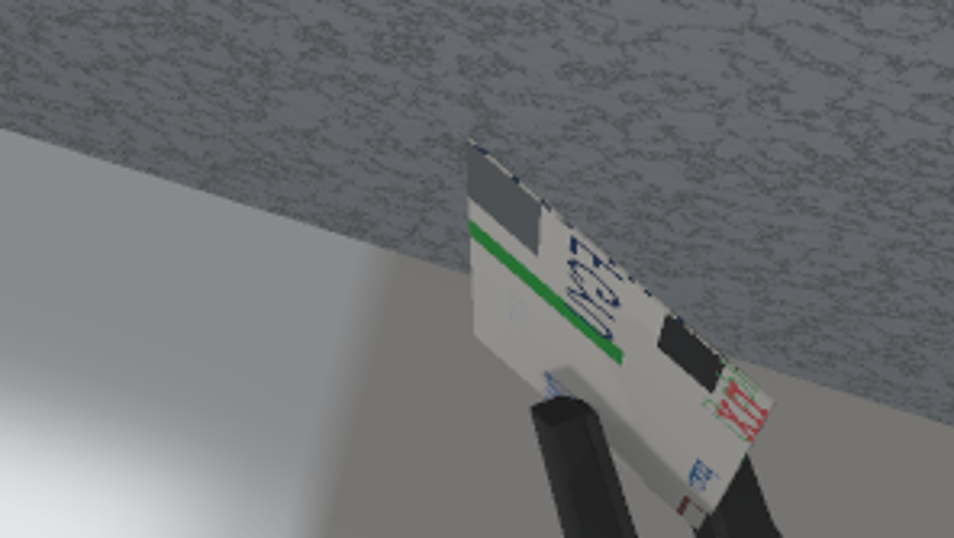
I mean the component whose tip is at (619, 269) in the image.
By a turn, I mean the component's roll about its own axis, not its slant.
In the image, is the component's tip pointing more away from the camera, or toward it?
Toward

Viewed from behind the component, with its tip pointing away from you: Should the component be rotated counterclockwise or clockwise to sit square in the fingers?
Counterclockwise

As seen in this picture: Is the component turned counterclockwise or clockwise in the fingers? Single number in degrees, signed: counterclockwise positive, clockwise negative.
27

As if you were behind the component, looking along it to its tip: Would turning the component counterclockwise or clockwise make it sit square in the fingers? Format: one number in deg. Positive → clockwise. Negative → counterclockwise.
-27
